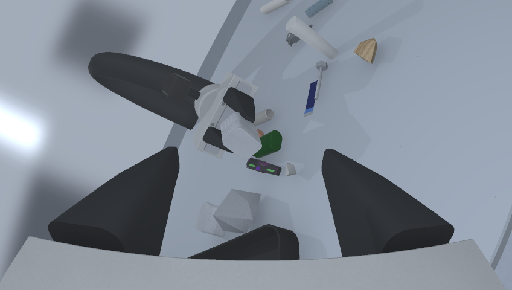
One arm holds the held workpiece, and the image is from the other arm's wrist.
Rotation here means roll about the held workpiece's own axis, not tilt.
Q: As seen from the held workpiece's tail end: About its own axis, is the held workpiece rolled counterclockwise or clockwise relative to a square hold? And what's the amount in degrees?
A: 14° counterclockwise
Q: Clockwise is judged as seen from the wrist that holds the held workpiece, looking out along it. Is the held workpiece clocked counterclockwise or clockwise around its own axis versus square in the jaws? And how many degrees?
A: 14° counterclockwise
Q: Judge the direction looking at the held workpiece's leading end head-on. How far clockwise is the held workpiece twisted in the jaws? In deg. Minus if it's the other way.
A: 14
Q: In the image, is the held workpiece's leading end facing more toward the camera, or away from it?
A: Toward
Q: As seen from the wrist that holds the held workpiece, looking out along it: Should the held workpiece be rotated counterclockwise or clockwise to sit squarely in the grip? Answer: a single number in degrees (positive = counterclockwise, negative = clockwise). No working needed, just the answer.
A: -14
